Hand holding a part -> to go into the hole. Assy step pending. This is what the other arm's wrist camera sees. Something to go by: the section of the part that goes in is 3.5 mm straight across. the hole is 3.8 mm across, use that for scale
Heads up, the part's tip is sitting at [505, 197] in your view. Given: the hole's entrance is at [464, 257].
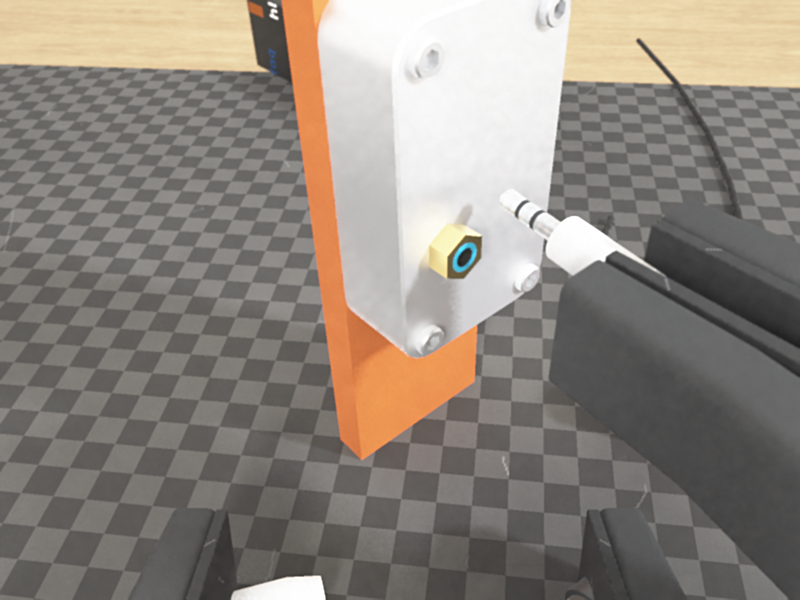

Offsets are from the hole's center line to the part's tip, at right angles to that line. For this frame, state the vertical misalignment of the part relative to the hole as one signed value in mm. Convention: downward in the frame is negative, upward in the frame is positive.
+12.4 mm
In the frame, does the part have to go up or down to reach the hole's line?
It has to go down in the frame.
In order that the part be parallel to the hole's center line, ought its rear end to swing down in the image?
No
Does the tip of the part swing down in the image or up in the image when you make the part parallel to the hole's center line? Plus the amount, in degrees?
5 degrees down
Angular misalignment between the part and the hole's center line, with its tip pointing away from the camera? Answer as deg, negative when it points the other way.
2
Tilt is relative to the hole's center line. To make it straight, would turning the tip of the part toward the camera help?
Yes
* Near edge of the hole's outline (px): [459, 254]
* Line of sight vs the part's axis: 55 degrees
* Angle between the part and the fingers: 5 degrees
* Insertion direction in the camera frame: [-0.66, -0.48, 0.58]
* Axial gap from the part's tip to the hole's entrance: 1.2 mm
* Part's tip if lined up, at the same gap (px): [469, 260]
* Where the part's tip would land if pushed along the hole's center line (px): [500, 194]
